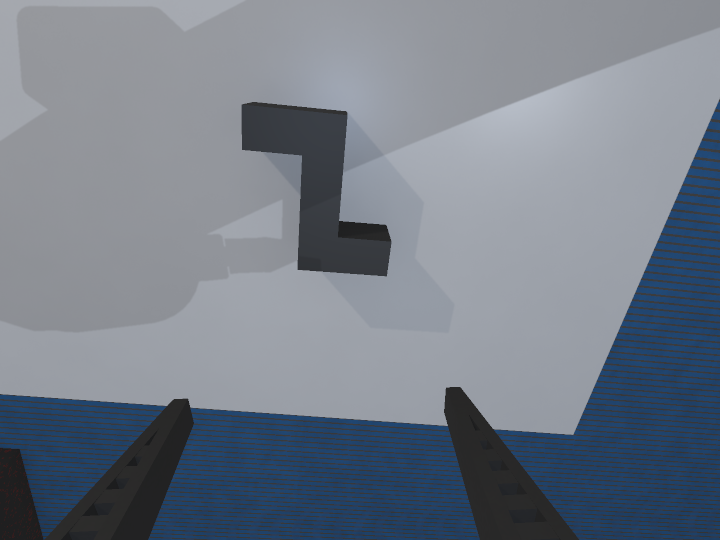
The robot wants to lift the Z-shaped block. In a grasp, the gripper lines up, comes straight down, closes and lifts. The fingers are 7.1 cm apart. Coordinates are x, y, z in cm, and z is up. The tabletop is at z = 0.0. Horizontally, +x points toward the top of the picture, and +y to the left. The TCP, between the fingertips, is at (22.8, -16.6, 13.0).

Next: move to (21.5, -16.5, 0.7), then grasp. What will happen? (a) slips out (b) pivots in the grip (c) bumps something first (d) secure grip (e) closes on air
a

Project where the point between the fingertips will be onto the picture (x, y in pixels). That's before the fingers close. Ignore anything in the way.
(329, 269)
